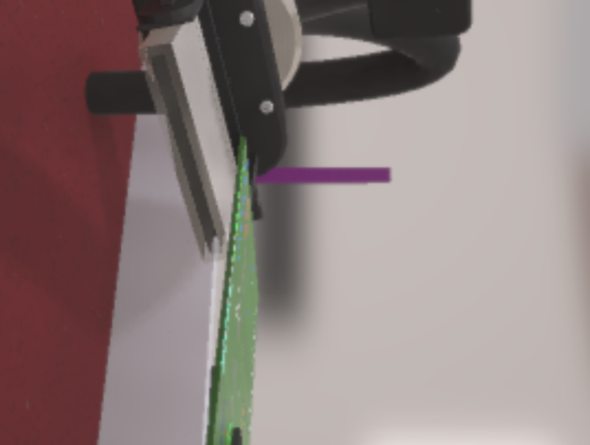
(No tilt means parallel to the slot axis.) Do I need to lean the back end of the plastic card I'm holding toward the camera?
Yes.
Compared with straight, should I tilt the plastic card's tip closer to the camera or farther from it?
Farther from the camera.
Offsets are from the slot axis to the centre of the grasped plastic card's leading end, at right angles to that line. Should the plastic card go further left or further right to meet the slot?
left
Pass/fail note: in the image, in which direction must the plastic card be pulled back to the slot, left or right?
Left
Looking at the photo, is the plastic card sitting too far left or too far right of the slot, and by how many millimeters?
Too far right, 16.4 mm
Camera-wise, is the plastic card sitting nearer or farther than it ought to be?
farther
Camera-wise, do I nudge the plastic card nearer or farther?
nearer
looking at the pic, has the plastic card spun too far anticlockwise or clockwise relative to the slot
clockwise
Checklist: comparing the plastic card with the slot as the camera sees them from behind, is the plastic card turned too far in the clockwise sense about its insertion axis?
Yes
